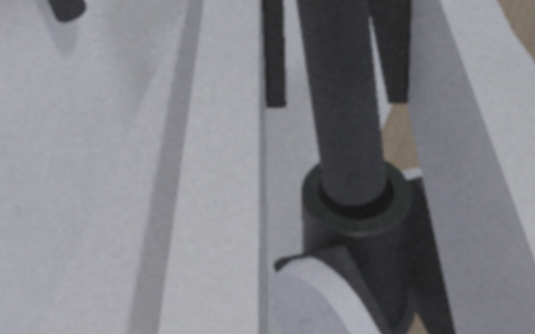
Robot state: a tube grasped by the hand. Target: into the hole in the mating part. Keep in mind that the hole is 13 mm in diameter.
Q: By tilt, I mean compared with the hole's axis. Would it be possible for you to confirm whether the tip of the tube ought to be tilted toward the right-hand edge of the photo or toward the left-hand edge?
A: It ought to be tilted toward the left-hand edge.
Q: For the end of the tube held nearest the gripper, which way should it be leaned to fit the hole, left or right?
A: right
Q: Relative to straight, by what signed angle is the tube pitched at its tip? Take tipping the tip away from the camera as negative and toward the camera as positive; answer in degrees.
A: -5°
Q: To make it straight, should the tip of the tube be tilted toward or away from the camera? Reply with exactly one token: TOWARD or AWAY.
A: TOWARD
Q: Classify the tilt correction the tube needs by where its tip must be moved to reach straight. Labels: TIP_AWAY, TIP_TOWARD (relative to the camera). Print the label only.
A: TIP_TOWARD
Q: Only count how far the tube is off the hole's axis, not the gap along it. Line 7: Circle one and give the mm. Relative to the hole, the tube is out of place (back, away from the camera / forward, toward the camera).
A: Forward, toward the camera, 8 mm
